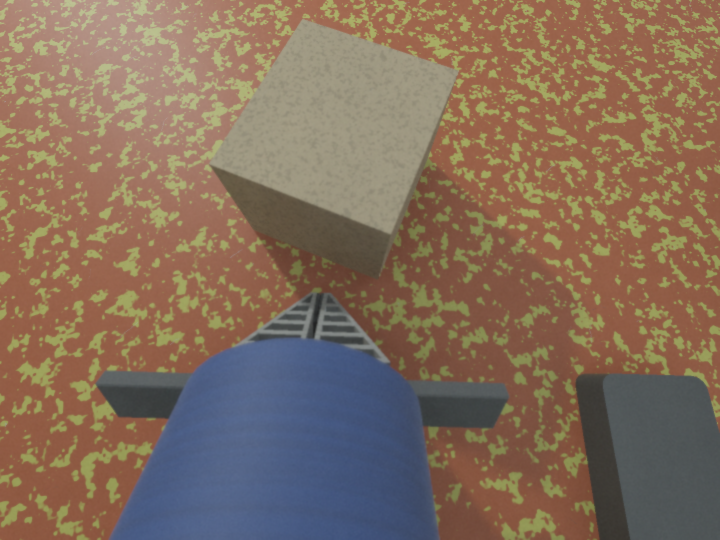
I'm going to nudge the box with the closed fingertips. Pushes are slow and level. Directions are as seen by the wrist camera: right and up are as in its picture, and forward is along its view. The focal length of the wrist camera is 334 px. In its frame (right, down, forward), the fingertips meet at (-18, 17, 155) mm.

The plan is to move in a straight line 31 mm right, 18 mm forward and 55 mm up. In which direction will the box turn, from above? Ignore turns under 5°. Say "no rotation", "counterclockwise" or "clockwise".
counterclockwise

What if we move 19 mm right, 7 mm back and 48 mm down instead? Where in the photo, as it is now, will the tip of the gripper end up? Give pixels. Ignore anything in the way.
(363, 414)
